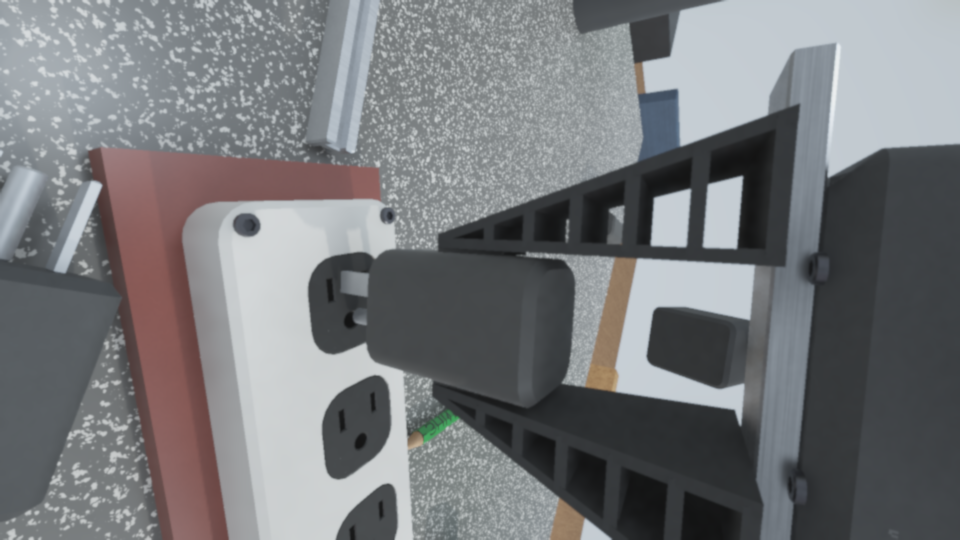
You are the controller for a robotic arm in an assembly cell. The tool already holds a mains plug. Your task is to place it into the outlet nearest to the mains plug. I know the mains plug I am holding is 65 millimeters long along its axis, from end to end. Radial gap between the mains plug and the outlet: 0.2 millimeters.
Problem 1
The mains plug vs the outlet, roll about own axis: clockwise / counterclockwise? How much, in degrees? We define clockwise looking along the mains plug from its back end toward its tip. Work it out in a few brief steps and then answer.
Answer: Across its tip, its midline runs from (357,322) to (359,270)
Matched to the outlet, that would run from (360,321) to (356,270)
So it's rolled about 8° clockwise
So: Clockwise, 8°

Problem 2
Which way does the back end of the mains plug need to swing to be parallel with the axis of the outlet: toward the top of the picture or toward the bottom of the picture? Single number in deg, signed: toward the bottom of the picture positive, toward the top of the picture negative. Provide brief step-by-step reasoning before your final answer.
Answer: Tip at (358,296)
50 mm back along its center line: (498,320)
If it were straight, that would be at (498,320)
The difference has a component of 0.0 px toward the top of the picture
At about 4.13 px/mm, that's 0.0 / 4.13 = 0.0 mm
Its back end leans asin(0.0 / 50) = 0° that way
So: 0

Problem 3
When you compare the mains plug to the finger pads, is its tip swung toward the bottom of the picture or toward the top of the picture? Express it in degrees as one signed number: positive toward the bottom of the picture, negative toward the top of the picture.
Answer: 0

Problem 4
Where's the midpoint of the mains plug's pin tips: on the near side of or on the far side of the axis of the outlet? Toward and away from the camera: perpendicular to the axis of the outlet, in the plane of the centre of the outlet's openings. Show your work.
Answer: Tip at (358,296), outlet at (350,301)
Gap along the axis ≈ 1.8 mm
Pushed straight in, it lands at (354,295)
Its miss has a component of 3.4 px to the far side
Scale that way ≈ 2.54 px/mm
Offset = 3.4 / 2.54 = 1.3 mm
So: Far side

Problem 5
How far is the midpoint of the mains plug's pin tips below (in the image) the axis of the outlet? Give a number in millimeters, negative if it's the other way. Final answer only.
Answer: -2.1
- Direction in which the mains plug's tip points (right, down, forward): [-0.85, -0.08, 0.52]
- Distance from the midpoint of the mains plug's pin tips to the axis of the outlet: 2.5 mm
